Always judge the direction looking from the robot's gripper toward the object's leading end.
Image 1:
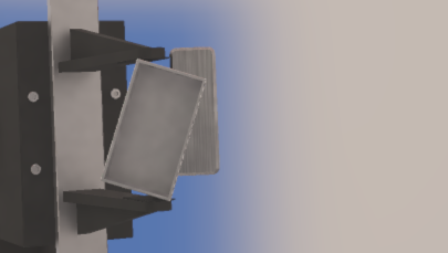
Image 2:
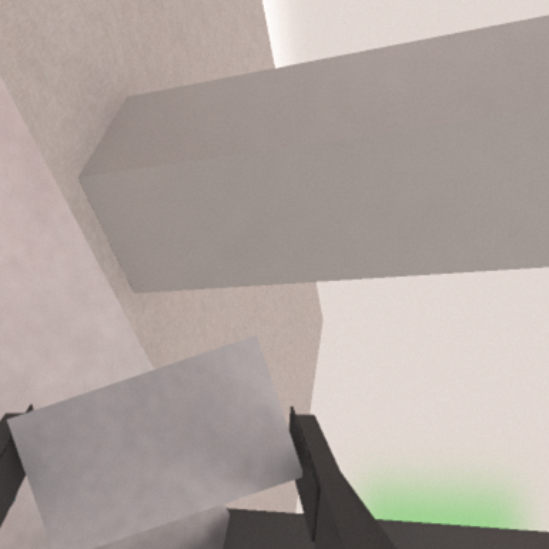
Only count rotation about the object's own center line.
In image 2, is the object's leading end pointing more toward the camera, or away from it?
away

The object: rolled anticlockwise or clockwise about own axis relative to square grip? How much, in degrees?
anticlockwise, 19°
